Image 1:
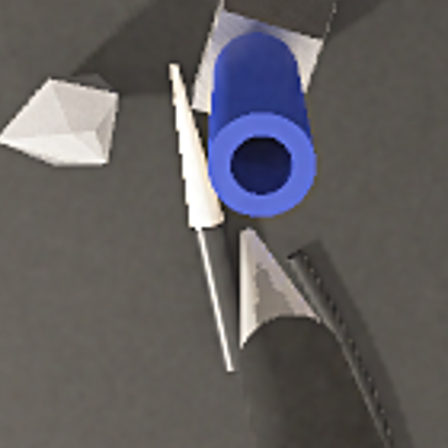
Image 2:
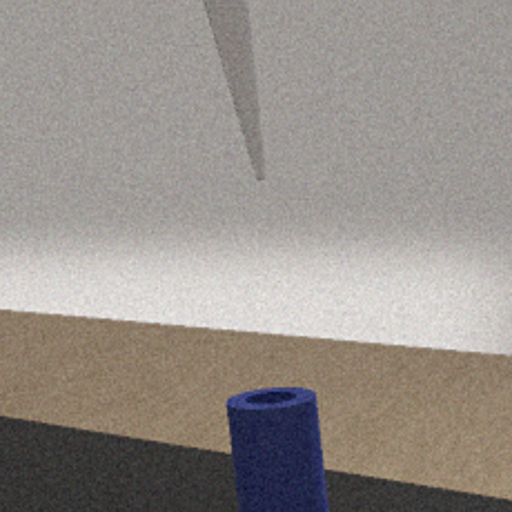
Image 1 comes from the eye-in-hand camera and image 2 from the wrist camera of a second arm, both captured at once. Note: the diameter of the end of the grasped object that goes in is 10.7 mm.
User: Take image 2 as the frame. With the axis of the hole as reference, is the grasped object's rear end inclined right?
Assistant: no
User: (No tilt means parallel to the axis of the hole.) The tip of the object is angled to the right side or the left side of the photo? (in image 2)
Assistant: It is angled to the right side.
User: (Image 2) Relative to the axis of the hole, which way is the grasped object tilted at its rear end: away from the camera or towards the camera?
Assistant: towards
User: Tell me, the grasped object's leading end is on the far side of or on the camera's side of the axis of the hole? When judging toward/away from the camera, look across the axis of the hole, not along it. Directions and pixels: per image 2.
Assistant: camera's side
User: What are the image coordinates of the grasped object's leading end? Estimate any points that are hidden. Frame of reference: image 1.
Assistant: (248, 236)
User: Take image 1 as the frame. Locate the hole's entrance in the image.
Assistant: (261, 165)
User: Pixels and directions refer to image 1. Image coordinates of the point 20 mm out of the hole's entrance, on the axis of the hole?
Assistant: (263, 202)
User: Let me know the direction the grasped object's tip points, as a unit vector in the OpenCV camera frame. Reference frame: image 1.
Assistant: [-0.10, -0.27, 0.96]
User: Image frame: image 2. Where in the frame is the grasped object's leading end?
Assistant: (261, 179)
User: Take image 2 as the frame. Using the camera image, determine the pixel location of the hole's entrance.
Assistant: (270, 397)
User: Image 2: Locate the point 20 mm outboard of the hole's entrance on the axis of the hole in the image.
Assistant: (260, 307)
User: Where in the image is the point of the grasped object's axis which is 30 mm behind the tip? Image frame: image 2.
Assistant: (233, 32)
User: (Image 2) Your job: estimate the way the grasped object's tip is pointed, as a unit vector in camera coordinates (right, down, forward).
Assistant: [0.23, 0.95, 0.19]
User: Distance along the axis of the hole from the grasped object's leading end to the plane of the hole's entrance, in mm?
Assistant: 47 mm
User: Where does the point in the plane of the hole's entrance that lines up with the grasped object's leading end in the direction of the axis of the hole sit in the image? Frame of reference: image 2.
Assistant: (286, 400)
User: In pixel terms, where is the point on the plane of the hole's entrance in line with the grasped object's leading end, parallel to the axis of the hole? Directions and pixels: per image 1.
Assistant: (246, 141)
